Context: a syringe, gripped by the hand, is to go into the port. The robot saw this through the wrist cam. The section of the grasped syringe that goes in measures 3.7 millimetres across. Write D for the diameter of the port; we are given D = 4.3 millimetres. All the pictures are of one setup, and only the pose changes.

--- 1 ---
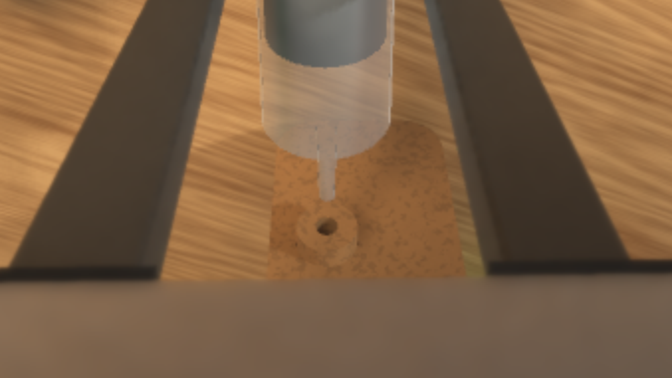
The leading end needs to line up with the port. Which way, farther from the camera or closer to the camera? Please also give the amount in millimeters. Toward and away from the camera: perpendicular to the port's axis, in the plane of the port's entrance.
0 mm
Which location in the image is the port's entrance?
(327, 226)

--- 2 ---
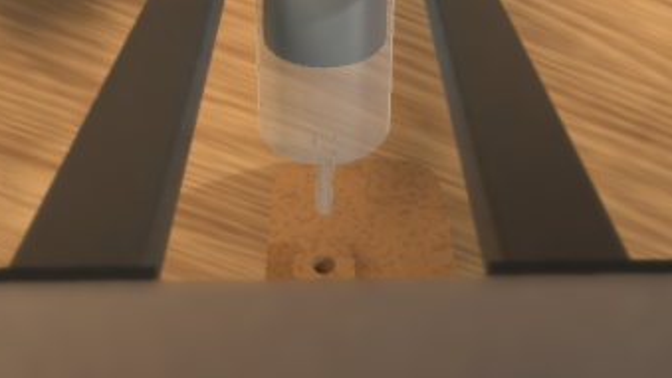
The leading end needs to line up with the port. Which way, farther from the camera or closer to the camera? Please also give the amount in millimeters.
0 mm
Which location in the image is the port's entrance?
(323, 264)

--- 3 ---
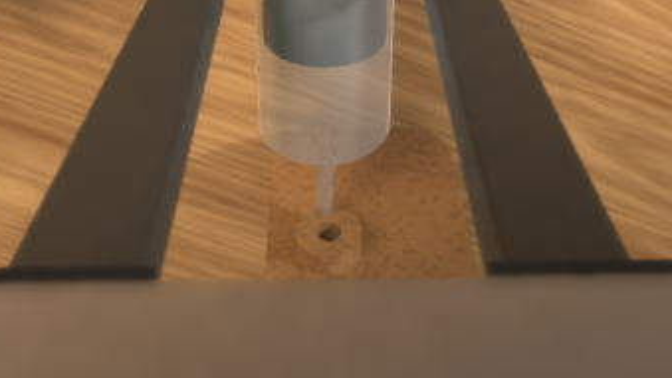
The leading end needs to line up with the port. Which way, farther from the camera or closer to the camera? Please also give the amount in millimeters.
Closer, 5 mm
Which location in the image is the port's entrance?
(329, 232)

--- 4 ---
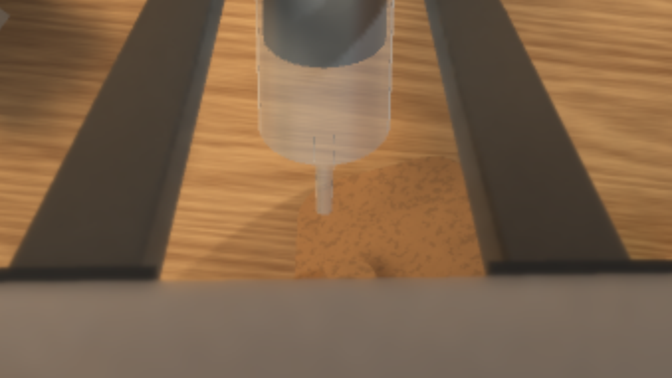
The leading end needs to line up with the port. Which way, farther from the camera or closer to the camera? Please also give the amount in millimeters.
Closer, 6 mm
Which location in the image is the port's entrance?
(345, 285)

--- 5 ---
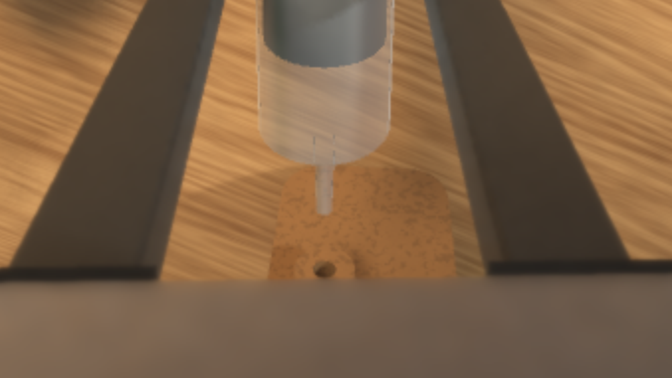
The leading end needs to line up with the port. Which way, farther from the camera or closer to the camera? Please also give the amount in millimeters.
Farther, 2 mm
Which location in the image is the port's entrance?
(324, 269)

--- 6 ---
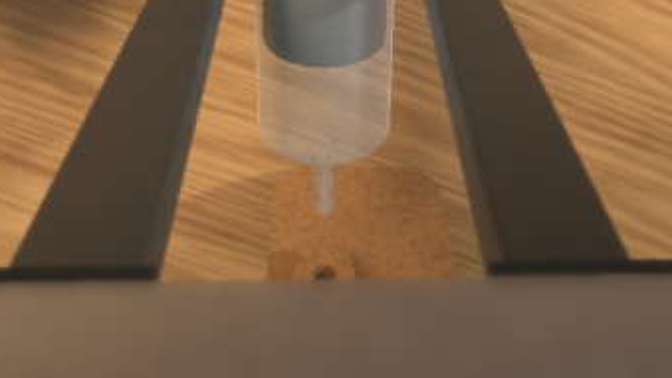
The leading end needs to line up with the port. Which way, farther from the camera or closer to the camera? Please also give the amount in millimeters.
0 mm
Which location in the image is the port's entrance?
(324, 274)

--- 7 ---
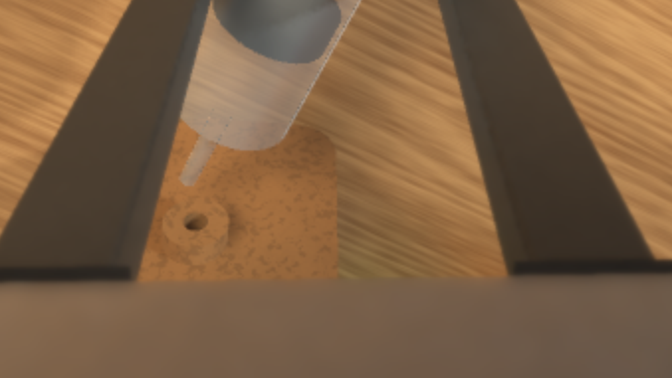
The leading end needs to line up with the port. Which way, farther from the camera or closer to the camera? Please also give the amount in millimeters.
Closer, 6 mm
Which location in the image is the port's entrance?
(195, 221)

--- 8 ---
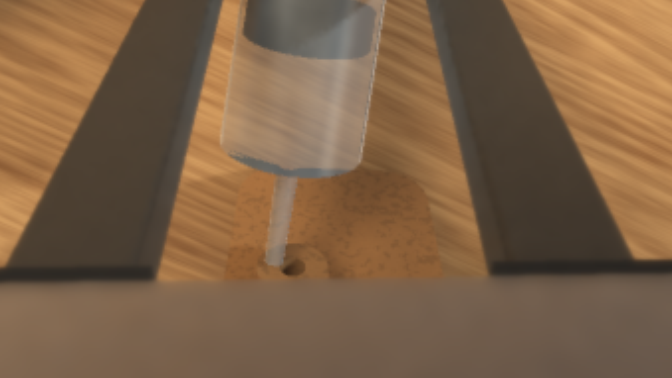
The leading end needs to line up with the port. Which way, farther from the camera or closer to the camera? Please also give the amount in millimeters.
0 mm
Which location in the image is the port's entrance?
(292, 266)
